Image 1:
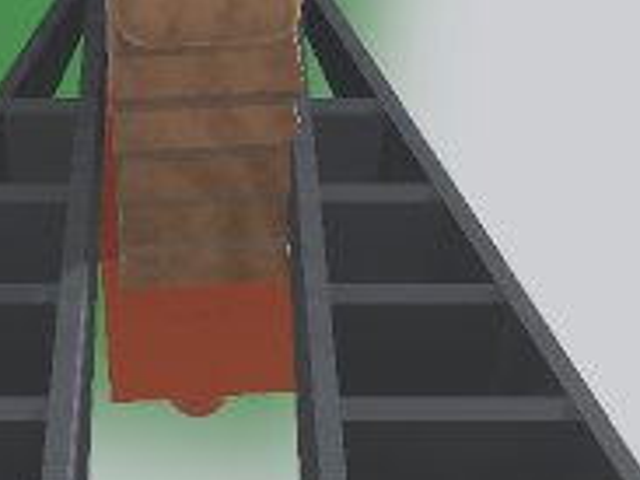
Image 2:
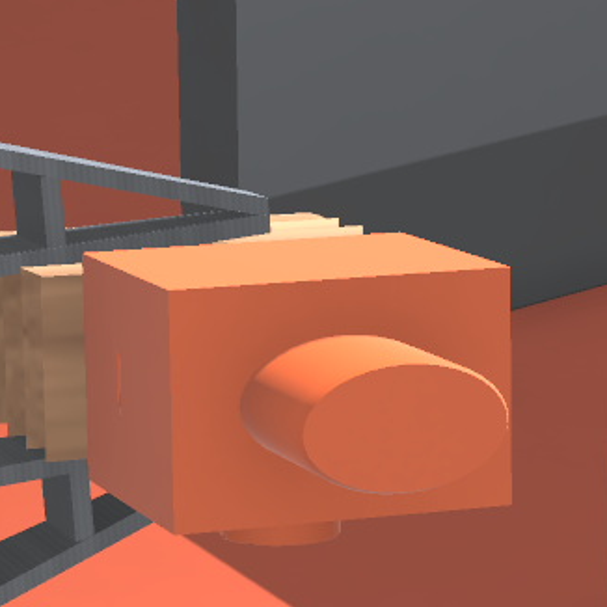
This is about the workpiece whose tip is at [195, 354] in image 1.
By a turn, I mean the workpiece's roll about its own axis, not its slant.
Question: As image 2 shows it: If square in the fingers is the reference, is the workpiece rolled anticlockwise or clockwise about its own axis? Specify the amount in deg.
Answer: clockwise, 4°
